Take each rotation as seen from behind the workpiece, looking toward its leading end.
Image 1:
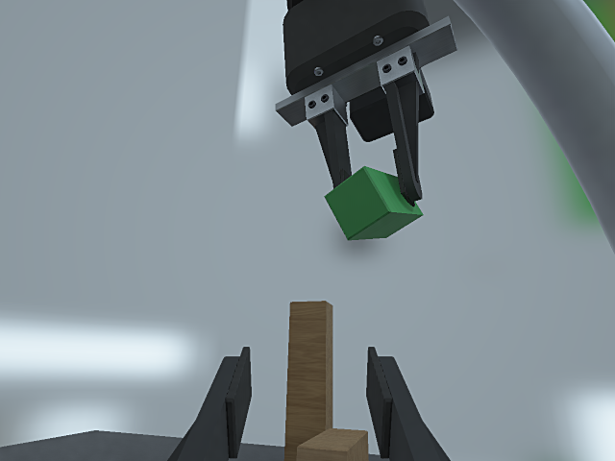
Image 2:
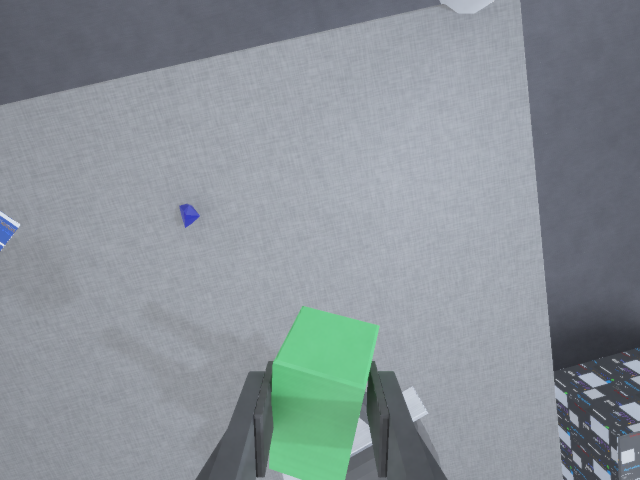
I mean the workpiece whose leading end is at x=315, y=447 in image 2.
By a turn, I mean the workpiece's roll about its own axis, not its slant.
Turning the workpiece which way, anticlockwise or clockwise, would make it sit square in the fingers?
anticlockwise
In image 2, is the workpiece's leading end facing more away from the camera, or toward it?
away
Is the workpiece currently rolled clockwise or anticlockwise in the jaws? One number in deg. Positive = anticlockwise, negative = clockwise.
-16
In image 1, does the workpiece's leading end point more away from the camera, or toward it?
toward
